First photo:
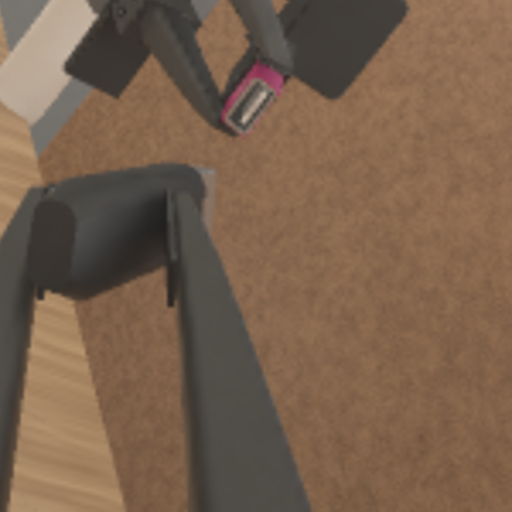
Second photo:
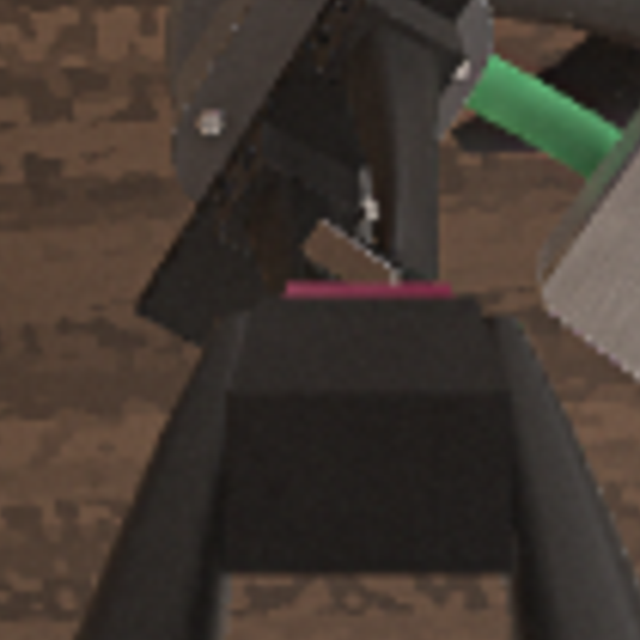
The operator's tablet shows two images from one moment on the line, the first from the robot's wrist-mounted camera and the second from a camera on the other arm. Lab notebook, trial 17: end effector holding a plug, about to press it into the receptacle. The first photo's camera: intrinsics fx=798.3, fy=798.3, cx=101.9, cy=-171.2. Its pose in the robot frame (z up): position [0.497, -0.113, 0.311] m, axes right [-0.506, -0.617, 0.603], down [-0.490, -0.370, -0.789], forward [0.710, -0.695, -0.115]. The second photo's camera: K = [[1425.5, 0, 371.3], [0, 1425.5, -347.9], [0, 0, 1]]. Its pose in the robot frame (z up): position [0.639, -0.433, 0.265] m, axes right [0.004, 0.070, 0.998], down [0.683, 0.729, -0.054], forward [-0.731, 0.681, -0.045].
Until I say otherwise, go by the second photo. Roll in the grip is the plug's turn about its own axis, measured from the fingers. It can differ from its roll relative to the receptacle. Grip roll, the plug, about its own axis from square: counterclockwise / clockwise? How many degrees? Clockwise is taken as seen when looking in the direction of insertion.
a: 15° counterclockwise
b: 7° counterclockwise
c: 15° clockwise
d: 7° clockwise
d
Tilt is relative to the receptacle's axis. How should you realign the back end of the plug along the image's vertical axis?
Tilt it up
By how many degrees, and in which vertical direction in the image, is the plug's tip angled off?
21° up
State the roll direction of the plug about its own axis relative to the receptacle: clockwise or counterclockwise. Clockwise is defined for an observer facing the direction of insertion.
counterclockwise
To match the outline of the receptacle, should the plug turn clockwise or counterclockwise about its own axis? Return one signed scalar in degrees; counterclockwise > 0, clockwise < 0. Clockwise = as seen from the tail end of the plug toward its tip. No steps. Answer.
-33
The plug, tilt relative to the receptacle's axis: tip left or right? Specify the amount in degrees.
left, 6°
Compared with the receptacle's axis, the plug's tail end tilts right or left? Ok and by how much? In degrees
right, 6°
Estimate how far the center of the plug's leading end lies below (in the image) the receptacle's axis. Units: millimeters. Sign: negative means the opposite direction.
3
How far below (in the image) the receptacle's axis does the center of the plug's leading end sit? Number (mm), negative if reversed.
3
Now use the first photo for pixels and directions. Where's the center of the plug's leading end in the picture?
[203, 201]
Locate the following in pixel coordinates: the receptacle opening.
[250, 106]
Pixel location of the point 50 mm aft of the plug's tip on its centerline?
[64, 240]
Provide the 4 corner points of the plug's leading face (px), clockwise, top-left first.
[196, 164], [218, 169], [211, 239], [188, 232]
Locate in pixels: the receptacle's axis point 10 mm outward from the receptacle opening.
[246, 121]
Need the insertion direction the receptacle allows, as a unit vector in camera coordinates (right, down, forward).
[0.27, -0.01, 0.96]
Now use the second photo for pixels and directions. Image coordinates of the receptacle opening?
[368, 327]
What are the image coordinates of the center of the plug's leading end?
[349, 260]
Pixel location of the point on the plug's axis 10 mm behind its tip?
[357, 277]
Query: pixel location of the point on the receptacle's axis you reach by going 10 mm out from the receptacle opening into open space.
[368, 304]
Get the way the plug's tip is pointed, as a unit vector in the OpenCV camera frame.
[-0.09, -0.57, -0.82]
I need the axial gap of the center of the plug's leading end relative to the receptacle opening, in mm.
52 mm
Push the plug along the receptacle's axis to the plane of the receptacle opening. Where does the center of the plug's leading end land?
[341, 365]
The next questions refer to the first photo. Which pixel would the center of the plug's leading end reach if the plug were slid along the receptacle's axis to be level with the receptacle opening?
[234, 105]
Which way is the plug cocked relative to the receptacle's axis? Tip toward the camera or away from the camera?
away
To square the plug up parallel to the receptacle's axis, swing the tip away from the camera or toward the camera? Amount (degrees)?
toward, 13°
